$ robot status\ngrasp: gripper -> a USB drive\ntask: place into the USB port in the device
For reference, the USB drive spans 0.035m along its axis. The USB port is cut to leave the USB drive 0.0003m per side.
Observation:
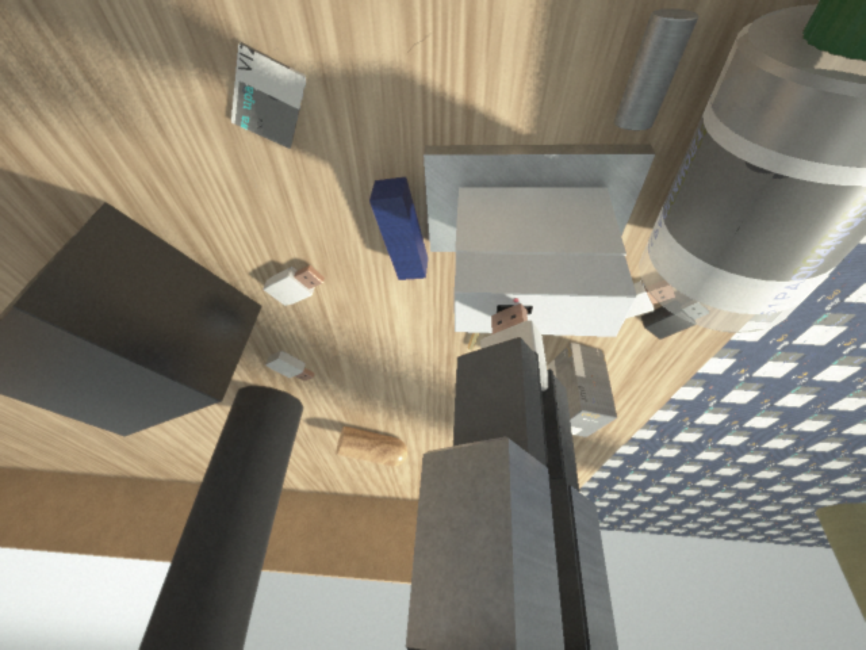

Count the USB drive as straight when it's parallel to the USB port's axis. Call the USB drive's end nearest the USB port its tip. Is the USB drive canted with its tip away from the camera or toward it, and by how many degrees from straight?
Tip away from the camera, 9.9°
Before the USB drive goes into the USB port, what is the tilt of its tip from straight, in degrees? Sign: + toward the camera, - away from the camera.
-9.9°
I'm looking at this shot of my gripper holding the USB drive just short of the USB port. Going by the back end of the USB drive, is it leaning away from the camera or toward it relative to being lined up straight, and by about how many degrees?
Toward the camera, 9.9°
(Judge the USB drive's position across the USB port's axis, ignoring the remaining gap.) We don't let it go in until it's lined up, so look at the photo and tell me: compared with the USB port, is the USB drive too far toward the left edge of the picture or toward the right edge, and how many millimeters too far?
Toward the left edge, 2.1 mm
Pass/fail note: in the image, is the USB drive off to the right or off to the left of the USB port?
Off to the left
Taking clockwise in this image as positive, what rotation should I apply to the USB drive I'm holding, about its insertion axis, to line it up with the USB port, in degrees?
+32.7°
